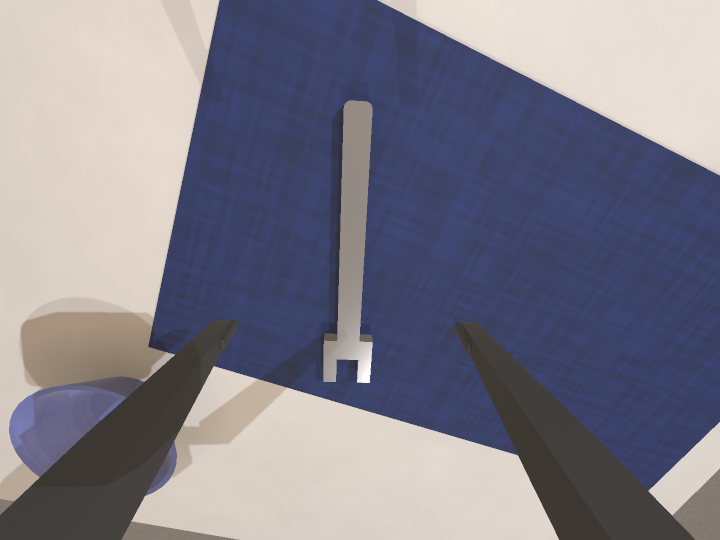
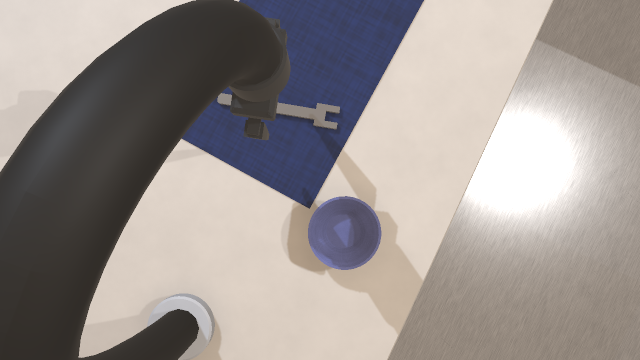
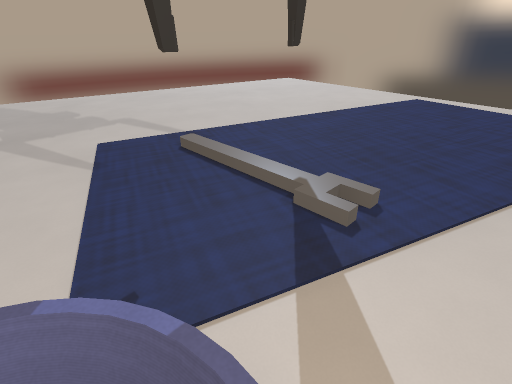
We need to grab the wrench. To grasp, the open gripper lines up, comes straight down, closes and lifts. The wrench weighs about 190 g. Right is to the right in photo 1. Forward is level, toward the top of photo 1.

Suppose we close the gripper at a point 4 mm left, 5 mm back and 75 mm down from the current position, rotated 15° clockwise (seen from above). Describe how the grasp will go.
It's held firmly, and lifts cleanly.
